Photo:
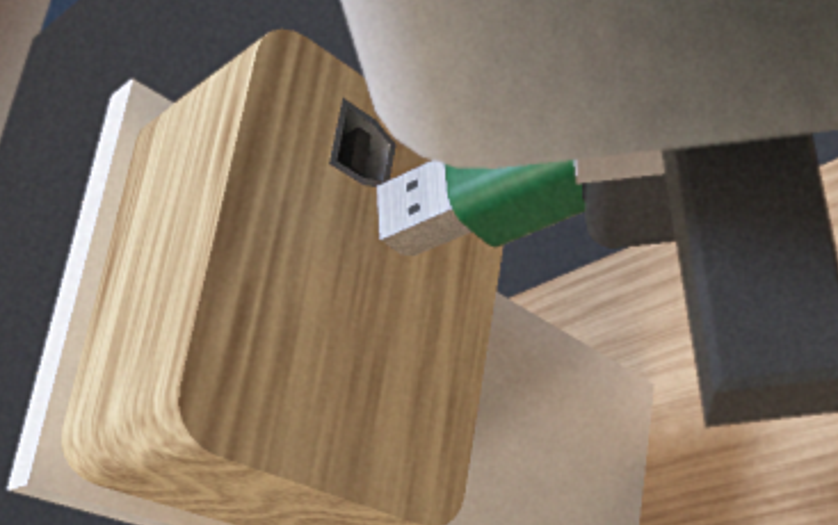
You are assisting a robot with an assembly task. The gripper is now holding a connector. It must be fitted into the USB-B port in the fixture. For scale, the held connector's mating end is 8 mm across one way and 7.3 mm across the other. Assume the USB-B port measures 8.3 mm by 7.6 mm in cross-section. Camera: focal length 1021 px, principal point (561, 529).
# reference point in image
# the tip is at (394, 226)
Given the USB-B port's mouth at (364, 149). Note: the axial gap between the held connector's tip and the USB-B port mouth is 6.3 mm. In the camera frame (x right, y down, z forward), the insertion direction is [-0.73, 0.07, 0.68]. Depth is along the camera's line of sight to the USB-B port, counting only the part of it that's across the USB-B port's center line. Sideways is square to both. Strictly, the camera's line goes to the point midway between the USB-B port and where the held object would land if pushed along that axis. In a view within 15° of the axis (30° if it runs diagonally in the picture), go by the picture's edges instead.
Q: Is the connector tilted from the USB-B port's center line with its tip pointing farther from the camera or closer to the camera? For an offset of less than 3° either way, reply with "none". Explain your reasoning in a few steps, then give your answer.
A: If it were straight, the connector would be seen about 43° from end-on
It's seen about 62° from end-on
Its tail end leans 62 - 43 = 19° farther from the camera, so its tip points closer to the camera
Final answer: closer
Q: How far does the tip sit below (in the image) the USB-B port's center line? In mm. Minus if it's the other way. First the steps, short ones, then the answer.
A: Tip at (394, 226), USB-B port at (364, 149)
Gap along the axis ≈ 6.3 mm
Pushed straight in, it lands at (366, 239)
Its miss has a component of 81.6 px down in the image
Scale that way ≈ 7.79 px/mm
Offset = 81.6 / 7.79 = 10.5 mm
Final answer: 10.5
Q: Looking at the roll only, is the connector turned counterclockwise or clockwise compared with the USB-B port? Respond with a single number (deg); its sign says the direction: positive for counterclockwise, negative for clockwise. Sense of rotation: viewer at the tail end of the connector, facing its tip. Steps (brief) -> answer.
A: Across its tip, its midline runs from (392, 200) to (396, 252)
Matched to the USB-B port, that would run from (394, 202) to (394, 251)
So it's rolled about 5° counterclockwise
Final answer: 5
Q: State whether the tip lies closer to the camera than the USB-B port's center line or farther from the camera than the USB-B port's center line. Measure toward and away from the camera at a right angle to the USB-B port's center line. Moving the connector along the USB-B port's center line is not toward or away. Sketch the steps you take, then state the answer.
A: Tip at (394, 226), USB-B port at (364, 149)
Gap along the axis ≈ 6.3 mm
Pushed straight in, it lands at (366, 239)
Its miss has a component of 39.2 px closer to the camera
Scale that way ≈ 5.42 px/mm
Offset = 39.2 / 5.42 = 7.2 mm
Final answer: closer
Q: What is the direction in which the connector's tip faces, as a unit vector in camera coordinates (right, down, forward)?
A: [-0.87, 0.23, 0.43]
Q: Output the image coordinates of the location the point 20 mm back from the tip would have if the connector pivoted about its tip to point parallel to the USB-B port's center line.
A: (498, 180)
